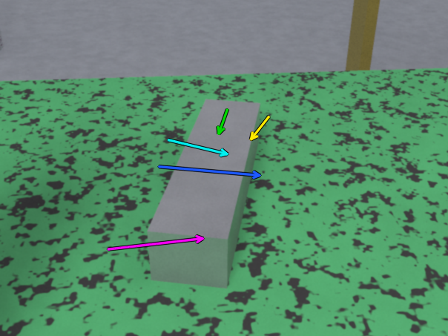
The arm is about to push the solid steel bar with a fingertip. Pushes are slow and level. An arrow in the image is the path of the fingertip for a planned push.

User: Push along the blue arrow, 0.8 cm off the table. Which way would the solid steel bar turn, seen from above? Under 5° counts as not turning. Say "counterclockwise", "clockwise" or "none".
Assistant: clockwise
